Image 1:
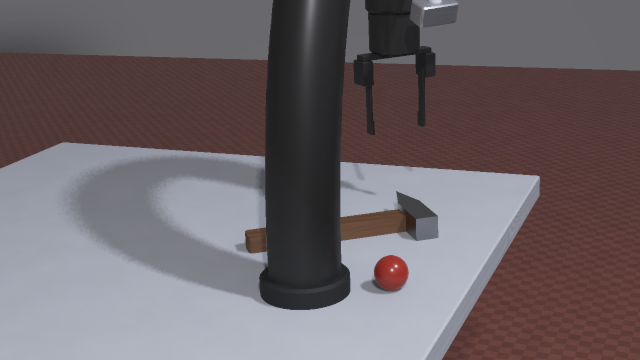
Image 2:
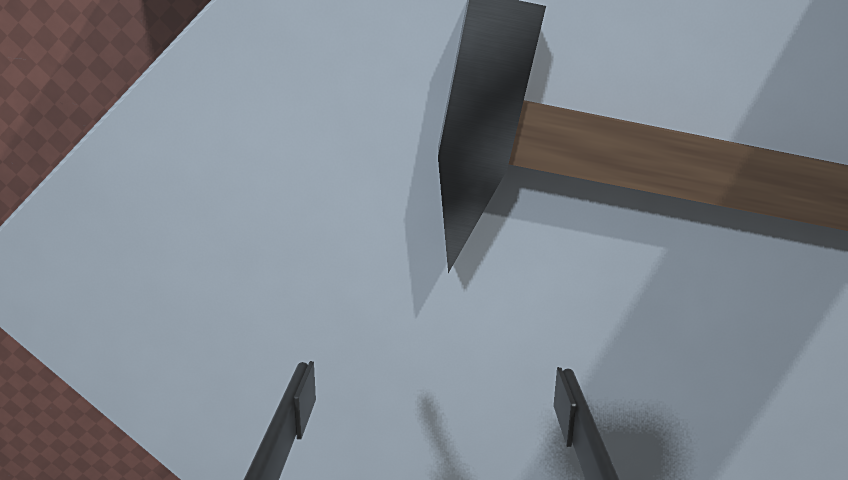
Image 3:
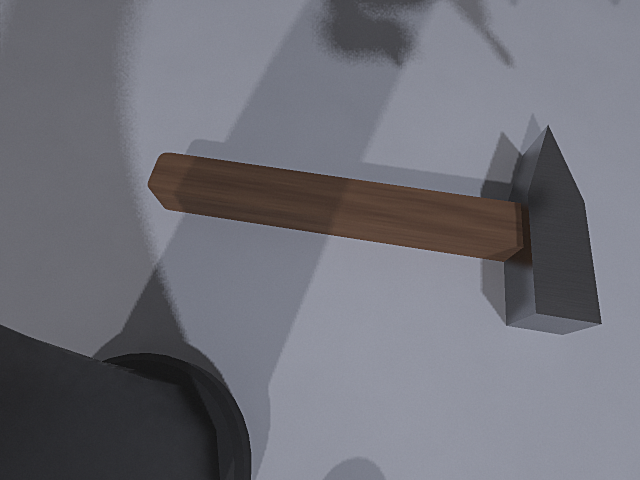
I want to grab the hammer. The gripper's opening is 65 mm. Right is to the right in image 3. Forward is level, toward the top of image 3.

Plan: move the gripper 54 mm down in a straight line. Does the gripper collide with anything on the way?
No
